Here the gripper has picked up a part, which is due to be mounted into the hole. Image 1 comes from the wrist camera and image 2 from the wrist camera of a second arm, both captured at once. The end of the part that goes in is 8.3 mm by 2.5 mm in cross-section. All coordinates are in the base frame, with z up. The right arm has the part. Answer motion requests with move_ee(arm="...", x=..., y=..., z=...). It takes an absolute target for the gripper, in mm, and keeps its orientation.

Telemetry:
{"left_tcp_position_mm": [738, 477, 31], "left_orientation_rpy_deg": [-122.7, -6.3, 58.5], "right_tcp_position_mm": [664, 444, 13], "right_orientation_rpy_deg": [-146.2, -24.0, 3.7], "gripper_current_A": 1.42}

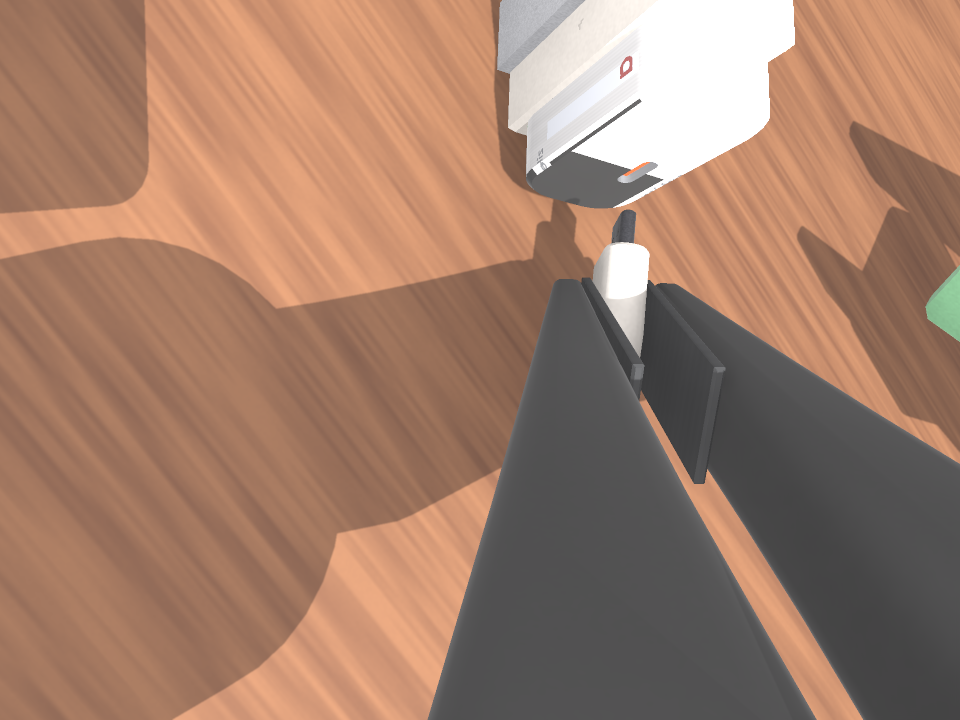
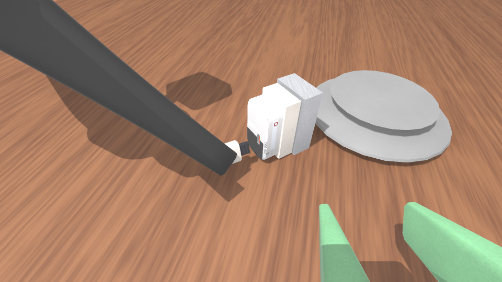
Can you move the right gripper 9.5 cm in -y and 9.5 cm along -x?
move_ee(arm="right", x=569, y=349, z=13)
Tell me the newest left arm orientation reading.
[-122.7, -6.3, 58.5]
